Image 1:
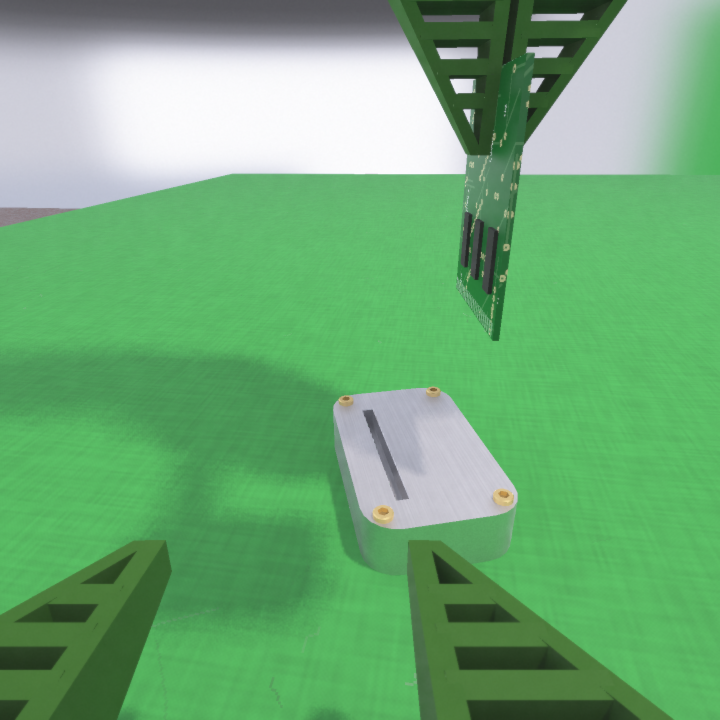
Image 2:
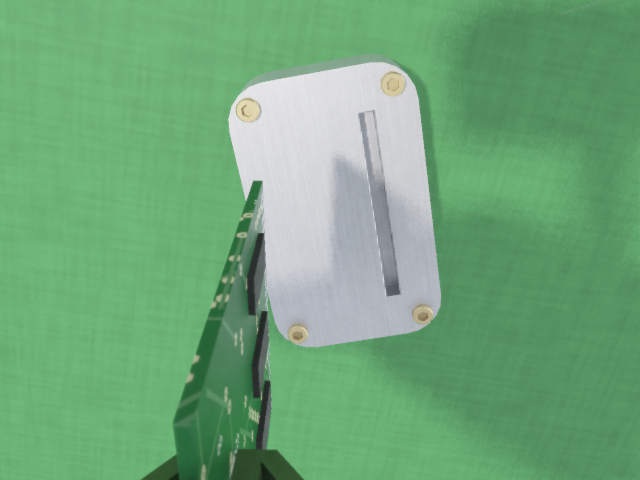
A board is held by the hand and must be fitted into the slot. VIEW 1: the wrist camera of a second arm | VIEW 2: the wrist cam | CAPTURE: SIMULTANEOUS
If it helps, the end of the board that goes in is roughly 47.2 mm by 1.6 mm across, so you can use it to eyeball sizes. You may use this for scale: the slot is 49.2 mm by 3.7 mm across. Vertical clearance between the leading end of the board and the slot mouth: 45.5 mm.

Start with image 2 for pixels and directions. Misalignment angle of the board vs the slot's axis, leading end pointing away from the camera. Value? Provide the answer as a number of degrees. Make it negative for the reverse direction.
-2

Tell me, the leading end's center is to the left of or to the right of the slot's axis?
Left

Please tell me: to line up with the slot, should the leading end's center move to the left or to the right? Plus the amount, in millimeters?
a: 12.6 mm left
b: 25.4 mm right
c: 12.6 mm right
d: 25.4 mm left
b

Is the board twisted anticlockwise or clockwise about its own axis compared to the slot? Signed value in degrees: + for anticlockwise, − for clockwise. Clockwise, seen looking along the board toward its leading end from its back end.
-10

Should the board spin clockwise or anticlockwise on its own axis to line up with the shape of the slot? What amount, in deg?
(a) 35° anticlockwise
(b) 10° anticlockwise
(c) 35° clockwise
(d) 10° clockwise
b
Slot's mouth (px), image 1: [382, 448]
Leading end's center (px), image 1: [474, 310]
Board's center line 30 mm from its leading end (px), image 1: [485, 198]
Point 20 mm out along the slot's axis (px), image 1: [383, 393]
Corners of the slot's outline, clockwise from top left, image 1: [362, 409], [372, 408], [409, 498], [396, 499]
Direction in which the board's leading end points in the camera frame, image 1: [0.00, 0.91, 0.42]
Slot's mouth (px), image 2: [380, 209]
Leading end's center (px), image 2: [263, 303]
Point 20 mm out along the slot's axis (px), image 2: [389, 241]
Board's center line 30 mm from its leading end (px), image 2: [242, 414]
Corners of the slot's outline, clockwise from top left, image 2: [358, 113], [374, 111], [400, 295], [386, 297]
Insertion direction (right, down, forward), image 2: [0.00, -0.39, 0.92]
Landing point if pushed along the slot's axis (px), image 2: [278, 214]
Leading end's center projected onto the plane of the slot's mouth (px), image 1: [461, 444]

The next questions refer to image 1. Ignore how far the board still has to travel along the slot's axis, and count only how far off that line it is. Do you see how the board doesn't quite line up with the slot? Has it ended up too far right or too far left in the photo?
It's ended up too far right.

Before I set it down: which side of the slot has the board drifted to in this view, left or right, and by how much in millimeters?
Right, 24.9 millimeters
